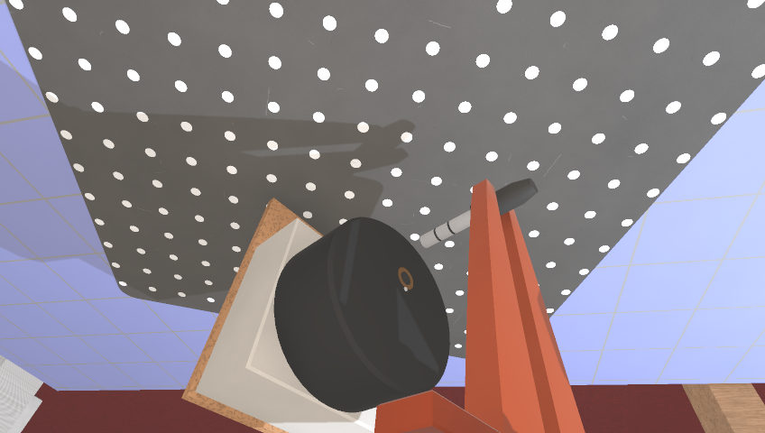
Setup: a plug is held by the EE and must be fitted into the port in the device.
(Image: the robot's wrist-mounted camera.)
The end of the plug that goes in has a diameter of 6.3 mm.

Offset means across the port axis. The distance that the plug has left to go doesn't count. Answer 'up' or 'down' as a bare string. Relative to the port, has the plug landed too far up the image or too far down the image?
up
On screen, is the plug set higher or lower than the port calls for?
higher
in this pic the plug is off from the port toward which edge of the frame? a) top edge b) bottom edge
a
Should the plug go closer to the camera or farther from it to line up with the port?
Closer
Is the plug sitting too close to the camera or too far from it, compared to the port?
Too far
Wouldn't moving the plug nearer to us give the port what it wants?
Yes
